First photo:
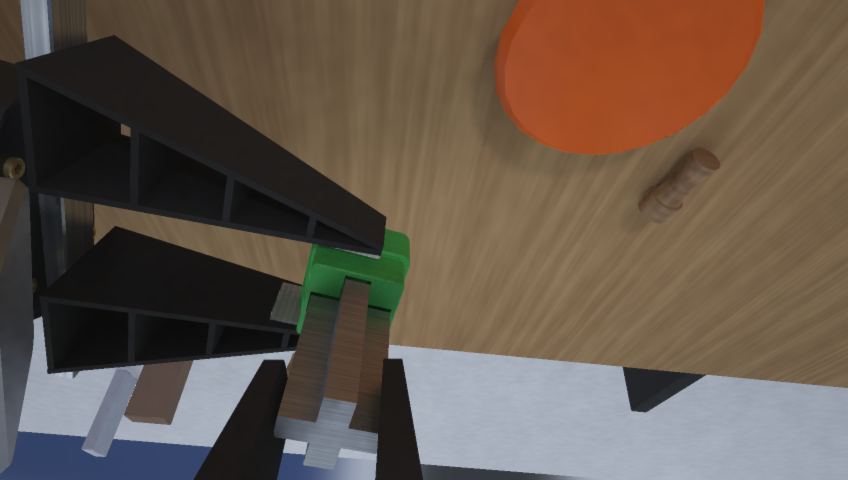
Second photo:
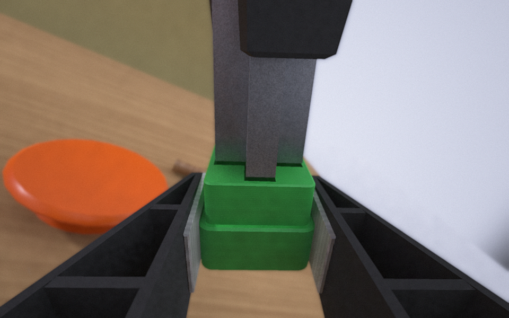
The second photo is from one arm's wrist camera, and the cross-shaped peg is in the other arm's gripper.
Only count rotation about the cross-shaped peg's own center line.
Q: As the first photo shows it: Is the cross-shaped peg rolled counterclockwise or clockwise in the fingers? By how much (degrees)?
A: 16.5 degrees clockwise

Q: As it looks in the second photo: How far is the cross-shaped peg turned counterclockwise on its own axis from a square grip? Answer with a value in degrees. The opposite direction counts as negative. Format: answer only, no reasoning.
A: -16.5

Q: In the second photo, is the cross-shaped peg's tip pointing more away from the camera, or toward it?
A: away

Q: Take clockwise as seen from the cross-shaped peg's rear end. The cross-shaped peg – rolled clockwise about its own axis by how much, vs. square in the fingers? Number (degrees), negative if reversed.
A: 16.5
